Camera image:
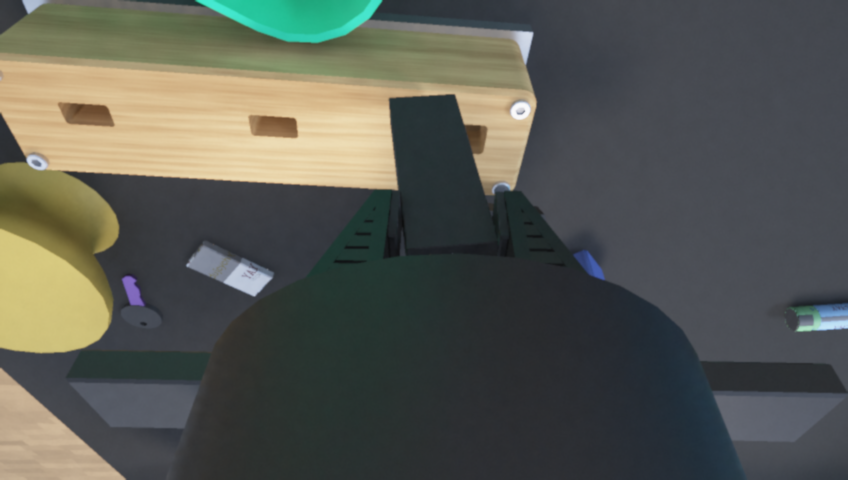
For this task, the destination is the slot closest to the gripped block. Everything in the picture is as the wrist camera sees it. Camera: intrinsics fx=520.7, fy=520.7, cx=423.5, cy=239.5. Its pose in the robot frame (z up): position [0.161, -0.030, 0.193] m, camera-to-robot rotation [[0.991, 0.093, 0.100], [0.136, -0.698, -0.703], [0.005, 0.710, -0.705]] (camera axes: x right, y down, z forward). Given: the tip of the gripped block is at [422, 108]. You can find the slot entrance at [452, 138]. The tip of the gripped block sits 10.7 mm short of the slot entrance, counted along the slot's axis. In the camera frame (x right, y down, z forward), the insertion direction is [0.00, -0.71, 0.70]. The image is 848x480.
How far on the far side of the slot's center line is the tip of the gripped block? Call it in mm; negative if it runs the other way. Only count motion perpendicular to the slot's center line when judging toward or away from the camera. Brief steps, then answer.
Tip at [422, 108], slot at [452, 138]
Gap along the axis ≈ 10.7 mm
Pushed straight in, it lands at [422, 90]
Its miss has a component of 49.5 px nearer to the camera
Scale that way ≈ 2.7 px/mm
Offset = 49.5 / 2.7 = 18.3 mm
Answer: -18.3
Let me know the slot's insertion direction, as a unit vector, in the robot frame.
[0.00, 0.00, -1.00]
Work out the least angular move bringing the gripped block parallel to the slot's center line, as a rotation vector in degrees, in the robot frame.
[1, -6, 0]
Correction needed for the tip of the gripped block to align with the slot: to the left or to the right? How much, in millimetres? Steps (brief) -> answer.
Tip at [422, 108], slot at [452, 138]
Gap along the axis ≈ 10.7 mm
Pushed straight in, it lands at [422, 90]
Its miss has a component of 28.6 px to the left
Scale that way ≈ 3.1 px/mm
Offset = 28.6 / 3.1 = 9.2 mm
Answer: Right, 9.2 mm
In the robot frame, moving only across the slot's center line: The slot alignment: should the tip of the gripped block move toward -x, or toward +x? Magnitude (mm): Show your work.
Move to the right ≈ 9.2 mm, along [0.98, 0.19, 0.00]
Move further from the camera ≈ 18.3 mm, along [0.19, -0.98, 0.00]
x: 9.2 × 0.98 + 18.3 × 0.19 = 12.5 mm
Answer: +x, 12.5 mm
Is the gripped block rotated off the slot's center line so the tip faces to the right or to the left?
Left
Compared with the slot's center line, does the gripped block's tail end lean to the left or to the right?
Right
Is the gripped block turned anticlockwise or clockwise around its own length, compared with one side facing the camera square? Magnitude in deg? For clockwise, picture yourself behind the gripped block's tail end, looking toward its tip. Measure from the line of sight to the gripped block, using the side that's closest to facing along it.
Clockwise, 10°
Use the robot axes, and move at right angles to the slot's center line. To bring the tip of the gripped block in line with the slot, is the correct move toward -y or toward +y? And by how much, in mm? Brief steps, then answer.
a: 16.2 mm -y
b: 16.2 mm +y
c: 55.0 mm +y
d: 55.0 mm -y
Move to the right ≈ 9.2 mm, along [0.98, 0.19, 0.00]
Move further from the camera ≈ 18.3 mm, along [0.19, -0.98, 0.00]
y: 9.2 × 0.19 + 18.3 × -0.98 = -16.2 mm
Answer: a
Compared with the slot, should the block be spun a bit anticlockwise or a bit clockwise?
clockwise
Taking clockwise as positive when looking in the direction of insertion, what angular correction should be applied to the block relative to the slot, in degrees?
5°
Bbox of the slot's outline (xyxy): [418, 121, 488, 154]
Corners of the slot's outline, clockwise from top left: [421, 121], [488, 125], [482, 154], [418, 150]
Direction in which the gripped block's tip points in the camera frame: [-0.11, -0.71, 0.70]
